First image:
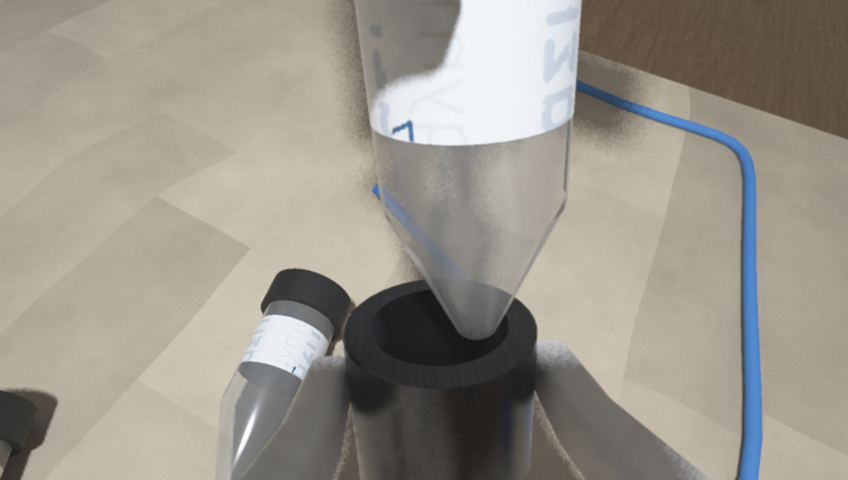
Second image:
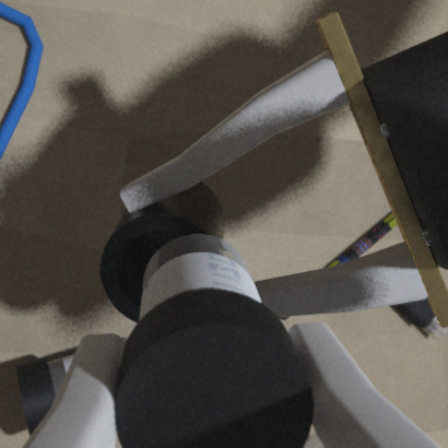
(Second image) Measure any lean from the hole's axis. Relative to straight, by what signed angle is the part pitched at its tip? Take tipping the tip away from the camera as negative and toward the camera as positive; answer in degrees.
-2°
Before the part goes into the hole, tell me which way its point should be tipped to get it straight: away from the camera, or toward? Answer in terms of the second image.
Toward
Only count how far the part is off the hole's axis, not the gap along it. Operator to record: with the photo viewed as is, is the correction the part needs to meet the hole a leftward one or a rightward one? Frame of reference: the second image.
Leftward
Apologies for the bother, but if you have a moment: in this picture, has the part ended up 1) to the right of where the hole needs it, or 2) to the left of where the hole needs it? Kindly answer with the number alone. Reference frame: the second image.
1
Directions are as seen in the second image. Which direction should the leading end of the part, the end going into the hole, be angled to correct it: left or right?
right
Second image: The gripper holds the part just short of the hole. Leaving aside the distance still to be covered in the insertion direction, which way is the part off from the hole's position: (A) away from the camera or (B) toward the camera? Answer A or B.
B
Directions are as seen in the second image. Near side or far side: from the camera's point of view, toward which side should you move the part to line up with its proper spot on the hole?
Far side
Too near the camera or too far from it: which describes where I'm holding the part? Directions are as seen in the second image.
Too near the camera.
